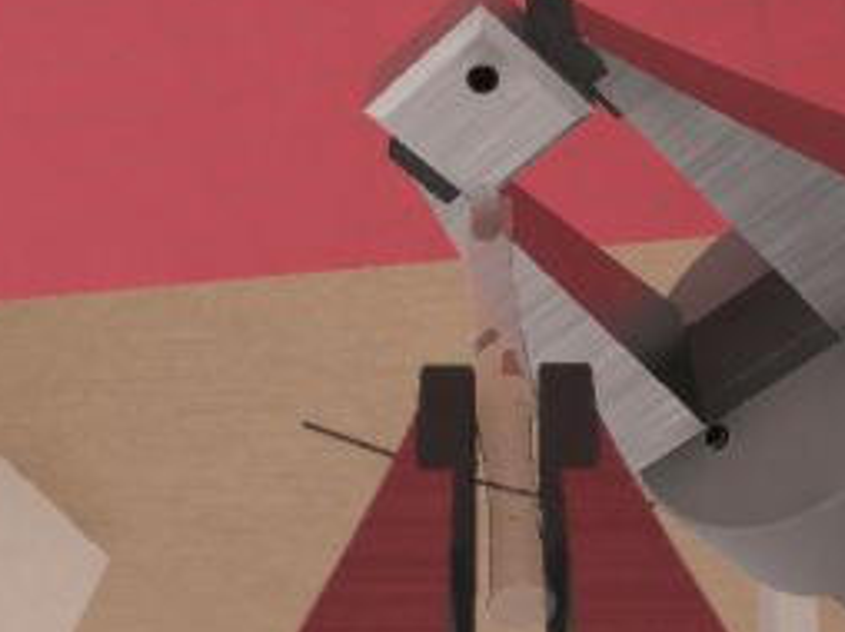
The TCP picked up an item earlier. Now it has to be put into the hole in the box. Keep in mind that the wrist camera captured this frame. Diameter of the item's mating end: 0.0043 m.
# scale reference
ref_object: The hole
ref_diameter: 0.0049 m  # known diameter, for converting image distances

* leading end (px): [482, 194]
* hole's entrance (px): [482, 79]
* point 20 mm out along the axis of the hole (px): [481, 147]
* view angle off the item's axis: 36 degrees
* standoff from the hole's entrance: 16.4 mm
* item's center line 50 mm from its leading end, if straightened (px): [479, 471]
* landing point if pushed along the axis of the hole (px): [483, 135]
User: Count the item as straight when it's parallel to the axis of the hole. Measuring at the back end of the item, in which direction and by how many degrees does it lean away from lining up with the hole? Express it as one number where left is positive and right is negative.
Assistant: -4°
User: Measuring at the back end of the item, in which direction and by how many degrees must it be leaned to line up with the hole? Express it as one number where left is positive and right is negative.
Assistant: +4°
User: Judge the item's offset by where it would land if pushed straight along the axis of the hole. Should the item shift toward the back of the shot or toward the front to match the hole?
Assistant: Toward the front
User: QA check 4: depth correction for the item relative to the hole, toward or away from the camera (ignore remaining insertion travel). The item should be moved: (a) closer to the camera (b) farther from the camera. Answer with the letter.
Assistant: a
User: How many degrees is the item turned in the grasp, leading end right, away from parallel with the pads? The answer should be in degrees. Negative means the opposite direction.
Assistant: -4
